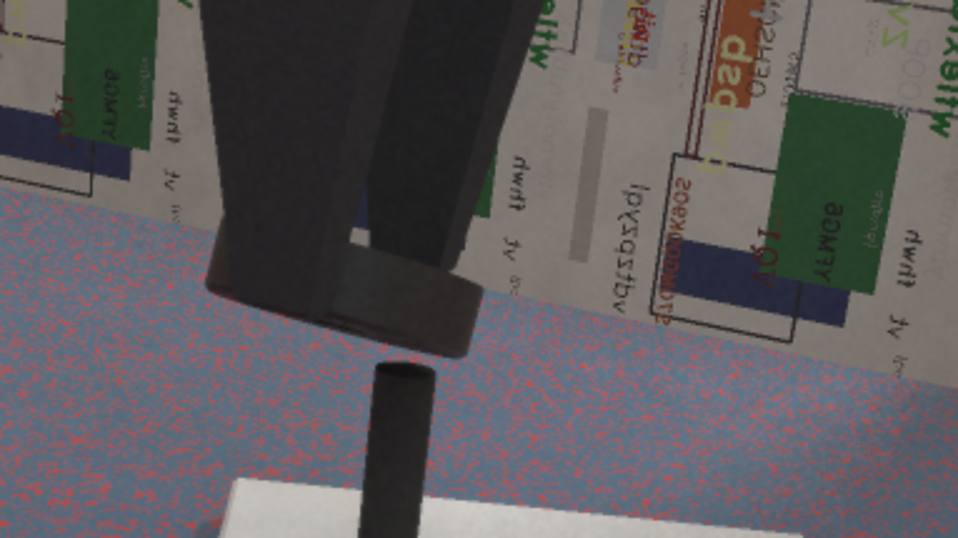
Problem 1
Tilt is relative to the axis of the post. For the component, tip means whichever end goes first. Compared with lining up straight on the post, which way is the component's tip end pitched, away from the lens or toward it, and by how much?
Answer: Toward the lens, 17°

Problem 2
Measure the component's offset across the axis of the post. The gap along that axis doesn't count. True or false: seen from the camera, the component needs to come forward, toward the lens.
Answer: False

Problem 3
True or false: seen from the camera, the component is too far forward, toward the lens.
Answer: True

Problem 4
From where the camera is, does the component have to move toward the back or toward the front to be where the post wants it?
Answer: back

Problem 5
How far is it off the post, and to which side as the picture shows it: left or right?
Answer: 11 mm to the left

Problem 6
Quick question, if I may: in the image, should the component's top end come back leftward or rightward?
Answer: It should come back 9° leftward.

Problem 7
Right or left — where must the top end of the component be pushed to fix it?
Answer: It must be pushed to the left.

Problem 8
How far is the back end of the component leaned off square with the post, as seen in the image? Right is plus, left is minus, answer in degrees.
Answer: 9°
